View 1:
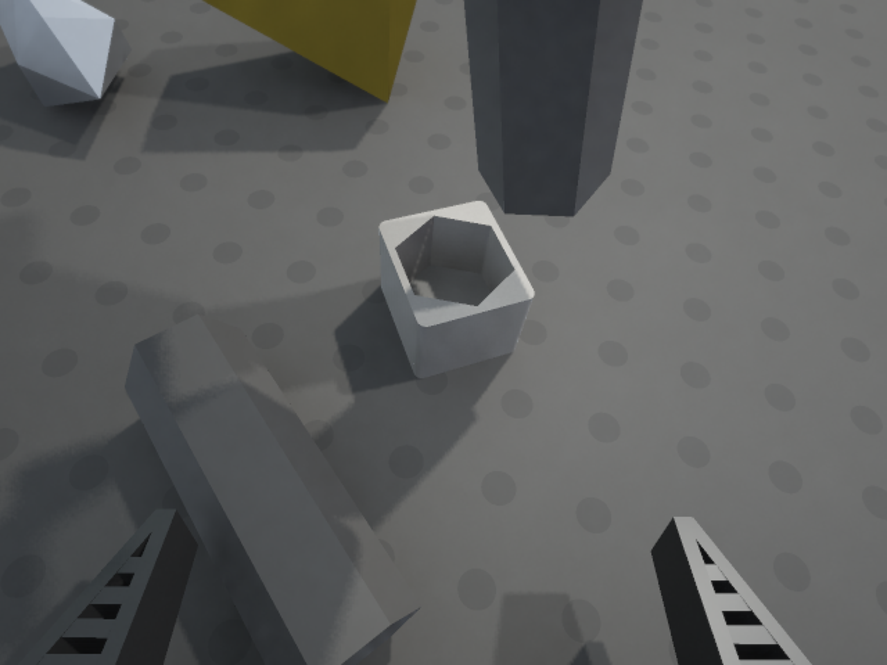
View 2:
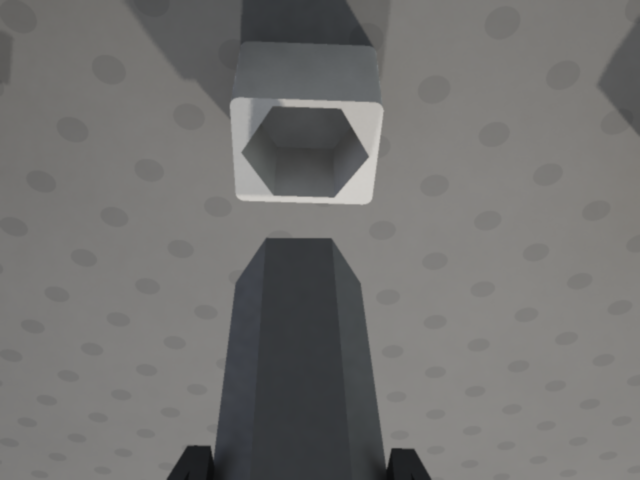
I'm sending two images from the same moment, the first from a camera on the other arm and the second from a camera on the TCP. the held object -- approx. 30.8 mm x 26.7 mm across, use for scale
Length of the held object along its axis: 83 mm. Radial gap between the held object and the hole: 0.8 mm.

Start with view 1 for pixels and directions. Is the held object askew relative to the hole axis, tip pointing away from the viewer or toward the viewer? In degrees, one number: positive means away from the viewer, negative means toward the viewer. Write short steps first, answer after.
If it were straight, the held object would be seen about 50° from end-on
It's seen about 45° from end-on
Its back end leans 50 - 45 = 5° toward the viewer, so its tip points away from the viewer
So: 5
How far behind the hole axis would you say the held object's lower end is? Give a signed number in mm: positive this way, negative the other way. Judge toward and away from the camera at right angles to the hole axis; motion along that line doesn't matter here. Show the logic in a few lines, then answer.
View 1: tip at [543, 172], hole at [454, 258]
View 2: tip at [298, 283], hole at [305, 154]
Let g be the gap along the axis, d the offset away from view 1's camera, and s the offset to the right in view 1
s ≈ 17.1 mm
In view 1 it looks 23.0 mm out along the axis: 0.64 g + 0.76 d - 0.07 s = 23.0
In view 2 it looks -0.9 mm across the axis (right is positive): 0.85 d - 0.53 s = -0.9
Solving: g = 26.4 mm, d = 9.6 mm
So: 9.6
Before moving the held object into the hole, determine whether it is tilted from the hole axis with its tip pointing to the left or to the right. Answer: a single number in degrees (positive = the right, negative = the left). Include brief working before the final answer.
Tip at [543, 172]
30 mm back along its center line: [548, 55]
If it were straight, that would be at [577, 51]
The difference has a component of 27.6 px to the left
At about 5.25 px/mm, that's 27.6 / 5.25 = 5.3 mm
Its back end leans asin(5.3 / 30) = 10° that way, so its tip points to the right
So: 10
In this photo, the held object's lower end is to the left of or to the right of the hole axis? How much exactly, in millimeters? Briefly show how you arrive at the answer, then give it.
Tip at [543, 172], hole at [454, 258]
Gap along the axis ≈ 26.0 mm
Pushed straight in, it lands at [522, 244]
Its miss has a component of 63.2 px to the right
Scale that way ≈ 3.69 px/mm
Offset = 63.2 / 3.69 = 17.1 mm
So: 17.1 mm right
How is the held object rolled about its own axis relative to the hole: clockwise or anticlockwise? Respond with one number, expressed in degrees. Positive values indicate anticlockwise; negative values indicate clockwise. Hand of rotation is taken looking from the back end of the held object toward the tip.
1
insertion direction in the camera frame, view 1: [-0.07, 0.53, 0.84]
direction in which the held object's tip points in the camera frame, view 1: [0.12, 0.49, 0.86]
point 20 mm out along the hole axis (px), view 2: [304, 207]
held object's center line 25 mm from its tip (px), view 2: [298, 354]
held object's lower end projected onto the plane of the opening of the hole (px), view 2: [300, 212]
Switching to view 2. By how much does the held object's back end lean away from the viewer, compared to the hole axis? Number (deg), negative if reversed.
-11
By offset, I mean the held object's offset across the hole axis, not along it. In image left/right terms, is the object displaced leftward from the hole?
Yes
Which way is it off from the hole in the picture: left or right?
Left
